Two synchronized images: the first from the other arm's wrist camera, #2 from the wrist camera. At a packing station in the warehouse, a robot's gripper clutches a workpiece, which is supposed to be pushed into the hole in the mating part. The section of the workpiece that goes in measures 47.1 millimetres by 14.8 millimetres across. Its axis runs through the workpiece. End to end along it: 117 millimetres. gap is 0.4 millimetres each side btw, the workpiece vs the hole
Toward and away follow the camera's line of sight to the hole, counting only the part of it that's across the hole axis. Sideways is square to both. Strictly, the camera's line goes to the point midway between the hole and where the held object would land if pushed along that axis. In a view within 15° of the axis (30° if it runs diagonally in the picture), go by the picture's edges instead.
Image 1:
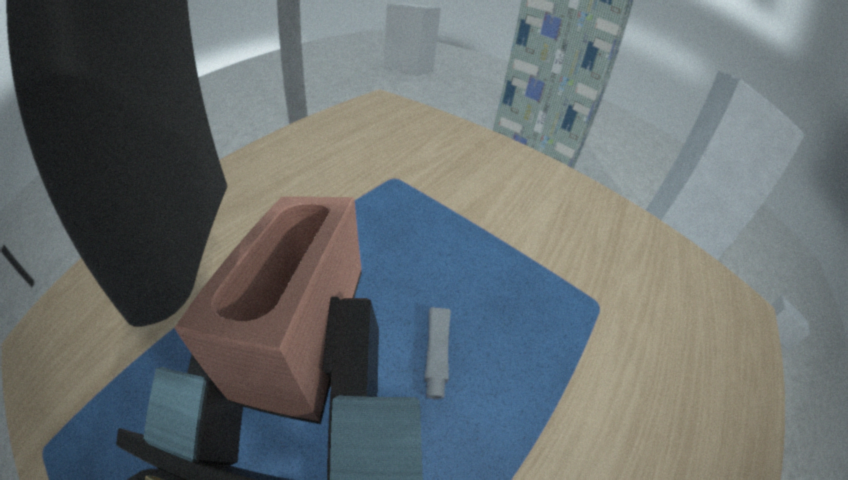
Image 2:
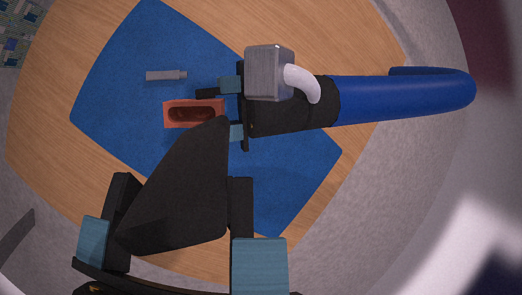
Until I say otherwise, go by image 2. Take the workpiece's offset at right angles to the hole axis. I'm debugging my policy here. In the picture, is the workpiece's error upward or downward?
Downward
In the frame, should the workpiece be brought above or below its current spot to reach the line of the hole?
Above
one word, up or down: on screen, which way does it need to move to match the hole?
up
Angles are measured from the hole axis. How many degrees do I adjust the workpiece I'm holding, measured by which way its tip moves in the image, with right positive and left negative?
4°
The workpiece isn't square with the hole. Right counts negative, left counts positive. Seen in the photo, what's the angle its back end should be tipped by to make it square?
4°
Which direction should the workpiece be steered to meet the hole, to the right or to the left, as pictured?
It should be steered to the left.
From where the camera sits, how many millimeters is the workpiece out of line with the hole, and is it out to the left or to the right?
16.1 mm, to the right
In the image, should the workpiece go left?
Yes
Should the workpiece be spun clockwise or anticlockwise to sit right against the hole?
clockwise
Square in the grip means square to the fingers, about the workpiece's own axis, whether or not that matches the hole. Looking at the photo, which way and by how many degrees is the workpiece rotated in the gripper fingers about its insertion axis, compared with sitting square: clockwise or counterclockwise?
counterclockwise, 21°
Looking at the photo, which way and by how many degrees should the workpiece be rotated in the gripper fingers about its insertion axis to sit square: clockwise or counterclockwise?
clockwise, 21°
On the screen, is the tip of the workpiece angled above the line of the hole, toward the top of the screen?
Yes
